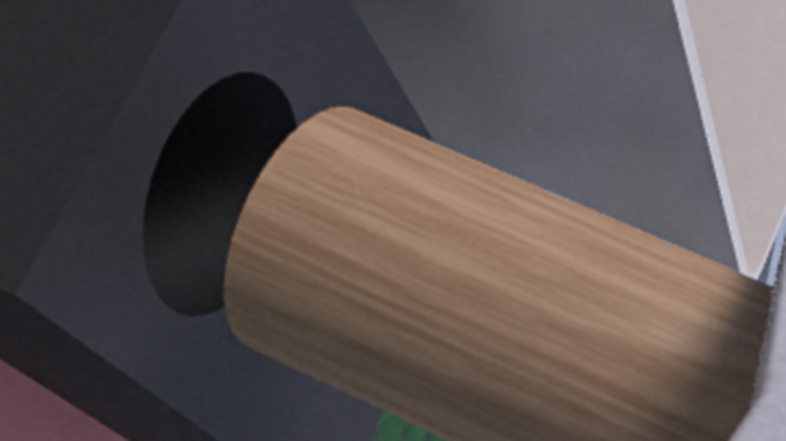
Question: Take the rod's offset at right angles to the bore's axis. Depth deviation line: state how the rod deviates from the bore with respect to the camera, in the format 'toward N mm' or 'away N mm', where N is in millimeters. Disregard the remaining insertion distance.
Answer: toward 5.4 mm
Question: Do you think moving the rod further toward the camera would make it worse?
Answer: Yes
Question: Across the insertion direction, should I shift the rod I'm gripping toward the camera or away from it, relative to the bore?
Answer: I should shift it away from the camera.
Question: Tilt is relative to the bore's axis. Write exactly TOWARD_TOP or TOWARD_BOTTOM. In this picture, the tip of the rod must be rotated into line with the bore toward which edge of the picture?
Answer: TOWARD_BOTTOM
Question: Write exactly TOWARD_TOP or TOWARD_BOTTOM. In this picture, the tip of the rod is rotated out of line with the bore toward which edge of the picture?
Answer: TOWARD_TOP
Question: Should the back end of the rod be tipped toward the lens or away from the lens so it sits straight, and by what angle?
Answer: Toward the lens, 2°
